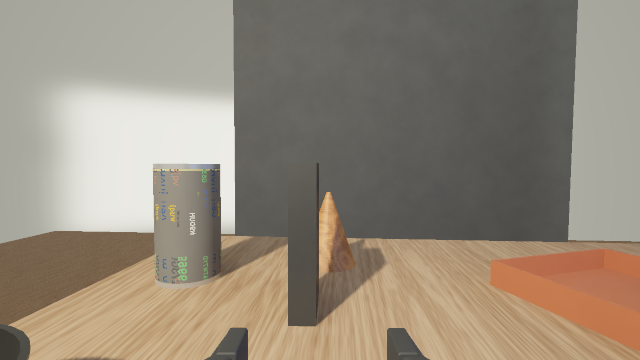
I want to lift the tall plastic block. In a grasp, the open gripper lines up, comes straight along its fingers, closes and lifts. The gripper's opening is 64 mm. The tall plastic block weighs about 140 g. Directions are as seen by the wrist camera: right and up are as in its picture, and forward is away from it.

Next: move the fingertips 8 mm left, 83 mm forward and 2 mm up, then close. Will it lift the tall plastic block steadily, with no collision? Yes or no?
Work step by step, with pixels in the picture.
Open fingertips: (262, 288) and (351, 288)
Their height above the table: 32 mm
Way in: clear.
Between the pads: nothing. They close 8 mm short of it.
Answer: No
